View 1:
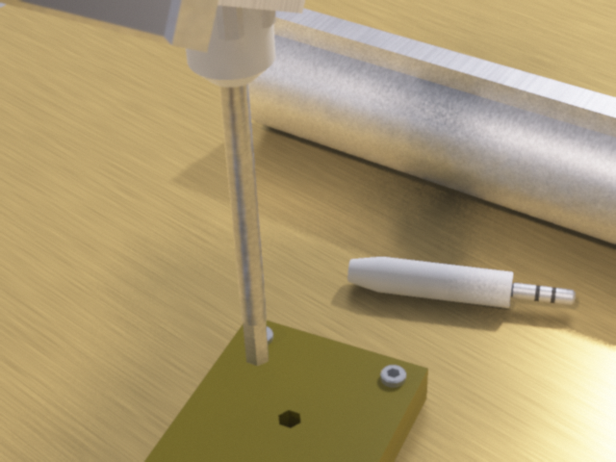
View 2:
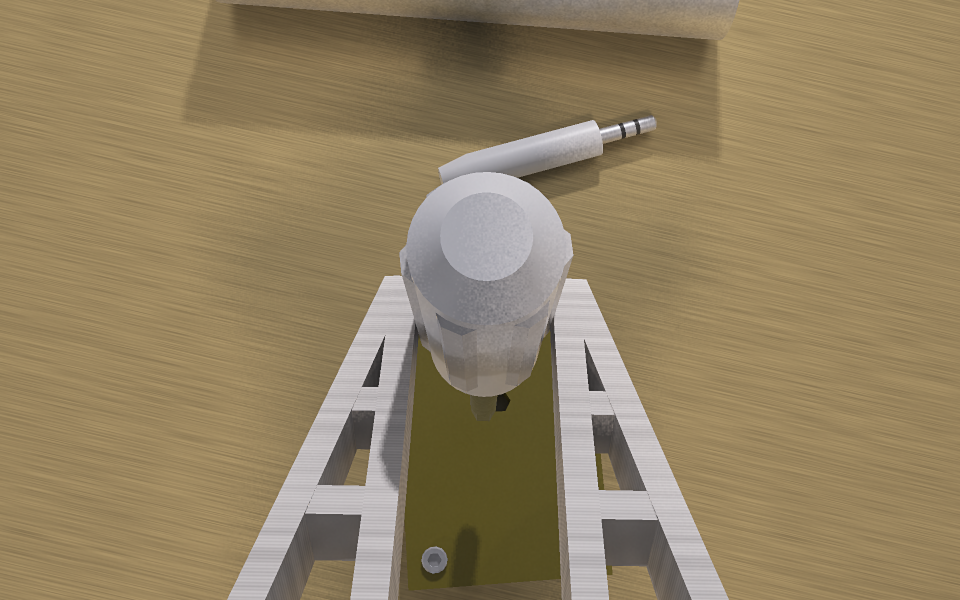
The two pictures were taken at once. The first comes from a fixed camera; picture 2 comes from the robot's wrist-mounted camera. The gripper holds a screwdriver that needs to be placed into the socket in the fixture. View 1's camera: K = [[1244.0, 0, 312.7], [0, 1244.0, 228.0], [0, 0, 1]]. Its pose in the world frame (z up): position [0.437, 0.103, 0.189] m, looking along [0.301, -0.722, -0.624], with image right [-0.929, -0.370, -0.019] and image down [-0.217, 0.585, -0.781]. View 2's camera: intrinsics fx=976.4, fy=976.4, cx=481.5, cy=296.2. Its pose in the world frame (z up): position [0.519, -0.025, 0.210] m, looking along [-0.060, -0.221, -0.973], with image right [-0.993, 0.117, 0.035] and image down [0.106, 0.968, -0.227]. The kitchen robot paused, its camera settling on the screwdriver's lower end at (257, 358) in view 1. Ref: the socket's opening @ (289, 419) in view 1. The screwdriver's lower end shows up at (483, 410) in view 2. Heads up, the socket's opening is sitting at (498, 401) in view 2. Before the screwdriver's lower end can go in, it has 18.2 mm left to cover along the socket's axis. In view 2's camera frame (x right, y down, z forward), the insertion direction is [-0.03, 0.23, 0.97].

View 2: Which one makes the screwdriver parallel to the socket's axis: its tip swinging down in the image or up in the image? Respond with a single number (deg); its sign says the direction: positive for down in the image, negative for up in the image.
-1

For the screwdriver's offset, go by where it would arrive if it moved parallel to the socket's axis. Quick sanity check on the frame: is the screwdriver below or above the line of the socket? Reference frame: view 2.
Below
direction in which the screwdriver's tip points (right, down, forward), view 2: [0.00, 0.25, 0.97]
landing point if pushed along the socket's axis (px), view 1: (262, 425)

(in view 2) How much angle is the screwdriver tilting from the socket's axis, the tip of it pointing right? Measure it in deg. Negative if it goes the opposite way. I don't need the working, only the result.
2

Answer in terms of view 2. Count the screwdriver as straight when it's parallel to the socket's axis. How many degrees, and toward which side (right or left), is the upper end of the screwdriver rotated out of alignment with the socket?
2° to the left
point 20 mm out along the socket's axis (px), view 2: (504, 387)
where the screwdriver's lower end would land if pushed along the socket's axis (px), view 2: (480, 420)

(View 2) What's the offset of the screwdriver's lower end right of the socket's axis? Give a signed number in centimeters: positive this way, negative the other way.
-0.38

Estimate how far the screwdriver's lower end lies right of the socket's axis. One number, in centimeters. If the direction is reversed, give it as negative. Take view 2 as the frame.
-0.38
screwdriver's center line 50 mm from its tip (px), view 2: (484, 361)
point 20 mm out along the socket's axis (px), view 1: (286, 344)

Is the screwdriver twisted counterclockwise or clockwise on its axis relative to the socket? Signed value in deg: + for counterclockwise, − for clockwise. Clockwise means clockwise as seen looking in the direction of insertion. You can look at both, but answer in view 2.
-5

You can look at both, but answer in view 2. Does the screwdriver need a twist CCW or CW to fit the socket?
It needs a 5° twist CCW.
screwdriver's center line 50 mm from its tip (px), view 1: (237, 128)
